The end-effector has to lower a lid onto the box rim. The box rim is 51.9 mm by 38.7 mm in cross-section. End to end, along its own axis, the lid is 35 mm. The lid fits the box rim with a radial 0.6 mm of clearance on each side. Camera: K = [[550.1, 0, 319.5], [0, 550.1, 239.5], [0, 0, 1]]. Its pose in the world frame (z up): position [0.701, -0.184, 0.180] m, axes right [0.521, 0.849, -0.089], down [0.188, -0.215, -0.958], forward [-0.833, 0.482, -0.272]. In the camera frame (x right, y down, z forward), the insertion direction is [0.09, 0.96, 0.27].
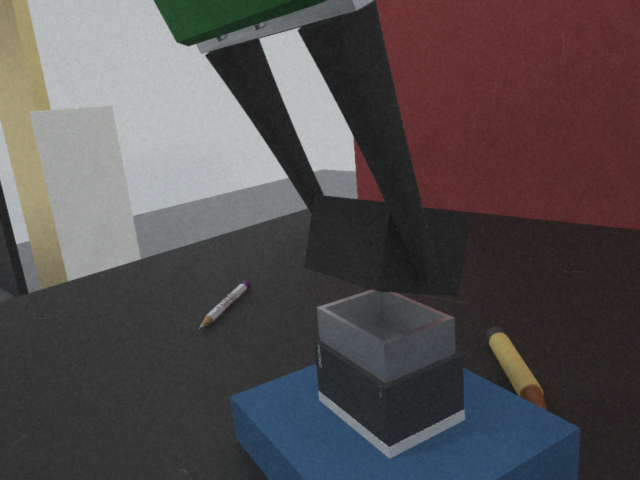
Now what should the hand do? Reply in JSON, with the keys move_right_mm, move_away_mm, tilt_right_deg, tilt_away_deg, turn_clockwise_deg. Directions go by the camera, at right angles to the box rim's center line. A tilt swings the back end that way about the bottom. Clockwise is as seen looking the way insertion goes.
{"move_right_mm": 1.4, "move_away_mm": -2.3, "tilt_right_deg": -12, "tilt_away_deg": -14, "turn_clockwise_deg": 0}
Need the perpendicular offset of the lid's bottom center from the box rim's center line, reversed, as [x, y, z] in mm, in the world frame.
[2.7, -0.3, 0.0]
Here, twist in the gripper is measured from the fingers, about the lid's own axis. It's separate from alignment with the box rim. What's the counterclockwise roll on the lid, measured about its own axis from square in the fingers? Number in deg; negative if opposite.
-1
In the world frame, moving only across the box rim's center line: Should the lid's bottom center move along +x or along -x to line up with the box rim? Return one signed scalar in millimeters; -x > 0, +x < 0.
-2.7
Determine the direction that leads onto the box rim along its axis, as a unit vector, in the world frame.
[0.00, 0.00, -1.00]
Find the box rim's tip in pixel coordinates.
[382, 312]
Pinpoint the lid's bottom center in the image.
[377, 280]
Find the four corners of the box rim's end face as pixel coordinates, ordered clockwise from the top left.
[316, 307], [381, 286], [454, 317], [383, 345]
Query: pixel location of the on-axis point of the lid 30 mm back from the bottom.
[387, 214]
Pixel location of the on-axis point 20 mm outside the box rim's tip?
[379, 270]
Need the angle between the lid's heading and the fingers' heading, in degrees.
41°
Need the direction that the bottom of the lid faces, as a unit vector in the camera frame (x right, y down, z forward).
[-0.14, 0.99, 0.06]
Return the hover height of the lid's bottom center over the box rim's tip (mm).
14.5 mm
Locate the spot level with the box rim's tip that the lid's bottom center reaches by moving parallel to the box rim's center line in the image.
[379, 310]
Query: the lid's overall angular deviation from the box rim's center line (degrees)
18°
